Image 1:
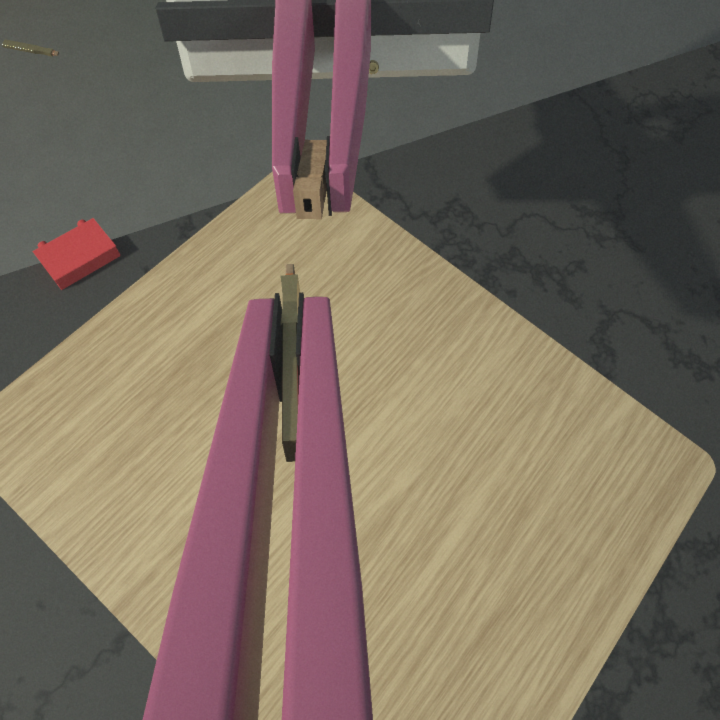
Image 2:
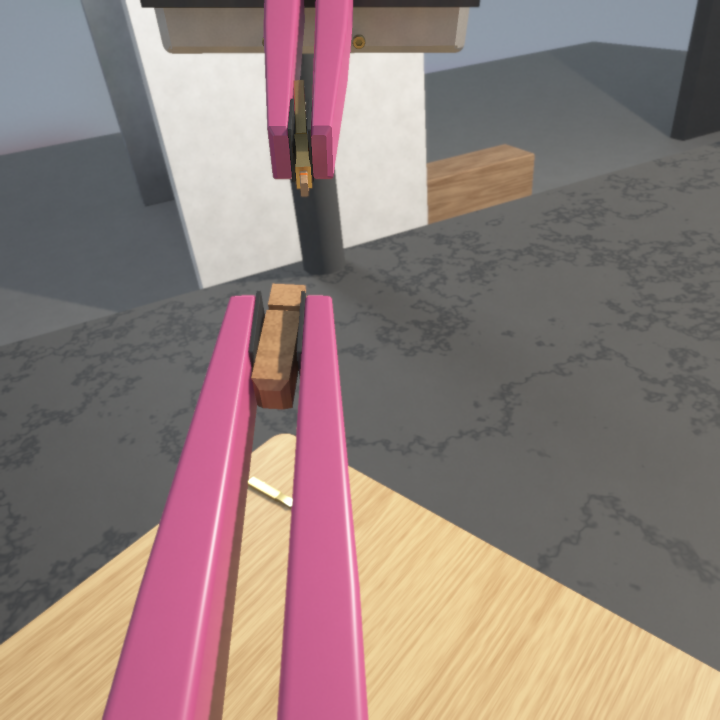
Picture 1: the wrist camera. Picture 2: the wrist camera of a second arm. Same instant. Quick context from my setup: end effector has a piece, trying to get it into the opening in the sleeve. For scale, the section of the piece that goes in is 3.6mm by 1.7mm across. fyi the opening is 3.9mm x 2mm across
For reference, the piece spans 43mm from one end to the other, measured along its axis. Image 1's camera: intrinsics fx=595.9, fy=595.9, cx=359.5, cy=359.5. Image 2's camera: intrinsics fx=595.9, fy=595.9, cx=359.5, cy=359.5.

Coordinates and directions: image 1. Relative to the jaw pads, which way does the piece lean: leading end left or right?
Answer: Left
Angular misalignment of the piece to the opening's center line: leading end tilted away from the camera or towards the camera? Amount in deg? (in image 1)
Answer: Away, 3°
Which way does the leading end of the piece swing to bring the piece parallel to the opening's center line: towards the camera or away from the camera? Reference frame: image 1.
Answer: Towards
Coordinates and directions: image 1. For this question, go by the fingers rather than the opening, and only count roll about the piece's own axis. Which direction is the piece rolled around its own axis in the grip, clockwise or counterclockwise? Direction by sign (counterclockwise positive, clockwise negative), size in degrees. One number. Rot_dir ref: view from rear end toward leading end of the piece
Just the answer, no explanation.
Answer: 0
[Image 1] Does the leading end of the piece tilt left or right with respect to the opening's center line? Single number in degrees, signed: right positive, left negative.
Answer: -8
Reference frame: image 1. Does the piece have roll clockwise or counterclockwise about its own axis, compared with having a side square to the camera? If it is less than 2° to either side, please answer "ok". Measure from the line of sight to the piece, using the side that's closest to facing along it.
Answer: Counterclockwise
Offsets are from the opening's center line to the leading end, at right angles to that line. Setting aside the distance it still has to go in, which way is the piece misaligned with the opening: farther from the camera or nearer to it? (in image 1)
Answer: Nearer
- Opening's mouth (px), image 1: [307, 205]
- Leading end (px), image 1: [290, 270]
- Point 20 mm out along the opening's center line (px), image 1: [296, 259]
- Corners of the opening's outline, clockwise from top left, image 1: [302, 198], [311, 198], [312, 212], [304, 211]
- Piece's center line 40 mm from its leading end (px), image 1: [292, 434]
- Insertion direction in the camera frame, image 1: [0.07, -0.77, 0.64]
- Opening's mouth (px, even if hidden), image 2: [290, 299]
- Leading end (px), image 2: [304, 189]
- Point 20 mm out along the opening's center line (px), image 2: [303, 234]
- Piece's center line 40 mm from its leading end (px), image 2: [299, 97]
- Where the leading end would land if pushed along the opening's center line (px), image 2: [285, 280]
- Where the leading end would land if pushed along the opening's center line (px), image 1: [308, 187]
